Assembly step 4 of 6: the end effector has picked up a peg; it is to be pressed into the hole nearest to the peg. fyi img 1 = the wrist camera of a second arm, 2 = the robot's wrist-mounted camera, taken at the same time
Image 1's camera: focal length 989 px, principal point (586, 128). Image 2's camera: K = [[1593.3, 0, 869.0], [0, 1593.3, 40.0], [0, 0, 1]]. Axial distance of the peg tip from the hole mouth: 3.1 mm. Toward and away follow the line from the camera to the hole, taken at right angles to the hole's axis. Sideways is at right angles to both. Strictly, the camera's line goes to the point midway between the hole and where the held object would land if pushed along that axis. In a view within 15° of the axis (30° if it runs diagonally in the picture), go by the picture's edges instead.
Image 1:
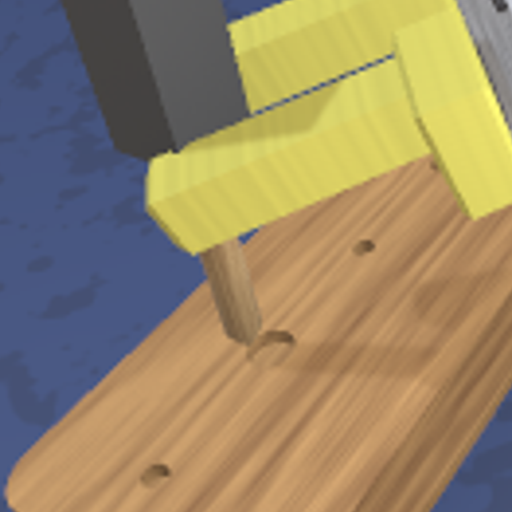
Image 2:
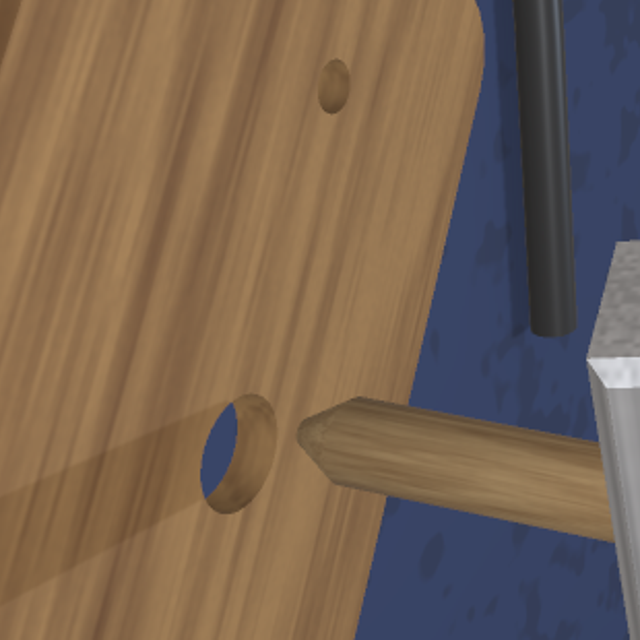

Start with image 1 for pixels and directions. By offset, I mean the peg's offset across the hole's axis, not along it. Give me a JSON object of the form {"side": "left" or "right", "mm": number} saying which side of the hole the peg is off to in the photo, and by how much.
{"side": "left", "mm": 3.2}

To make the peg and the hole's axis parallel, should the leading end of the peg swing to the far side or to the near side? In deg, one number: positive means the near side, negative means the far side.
-2

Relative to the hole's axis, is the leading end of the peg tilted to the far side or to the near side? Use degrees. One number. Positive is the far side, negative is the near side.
-2
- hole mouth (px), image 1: (271, 348)
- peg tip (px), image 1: (248, 341)
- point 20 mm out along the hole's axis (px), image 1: (247, 269)
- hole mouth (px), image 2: (240, 453)
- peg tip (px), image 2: (304, 431)
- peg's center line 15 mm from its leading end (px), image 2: (491, 468)
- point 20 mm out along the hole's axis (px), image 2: (491, 496)
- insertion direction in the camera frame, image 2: [-0.96, -0.08, 0.27]
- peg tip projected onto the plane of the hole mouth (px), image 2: (267, 425)
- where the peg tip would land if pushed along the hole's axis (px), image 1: (252, 353)

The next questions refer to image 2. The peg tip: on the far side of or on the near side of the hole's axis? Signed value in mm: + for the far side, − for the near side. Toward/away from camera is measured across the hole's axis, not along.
2.3

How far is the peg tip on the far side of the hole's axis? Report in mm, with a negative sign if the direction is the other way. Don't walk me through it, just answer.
2.3

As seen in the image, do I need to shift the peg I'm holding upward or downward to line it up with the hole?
downward

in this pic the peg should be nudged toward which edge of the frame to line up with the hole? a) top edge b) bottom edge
b
